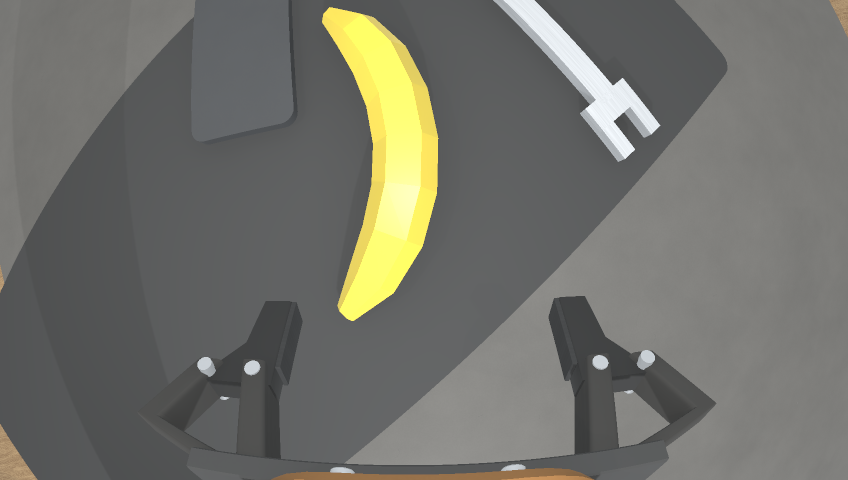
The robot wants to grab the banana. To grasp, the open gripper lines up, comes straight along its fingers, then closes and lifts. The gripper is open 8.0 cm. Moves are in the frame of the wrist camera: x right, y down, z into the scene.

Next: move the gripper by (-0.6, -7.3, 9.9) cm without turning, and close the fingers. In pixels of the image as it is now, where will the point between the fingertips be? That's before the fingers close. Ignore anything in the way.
(413, 147)

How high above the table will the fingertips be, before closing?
0.9 cm

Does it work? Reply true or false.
true

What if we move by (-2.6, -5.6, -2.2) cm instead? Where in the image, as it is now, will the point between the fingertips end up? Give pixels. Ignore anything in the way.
(329, 114)

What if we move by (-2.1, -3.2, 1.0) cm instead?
(363, 210)
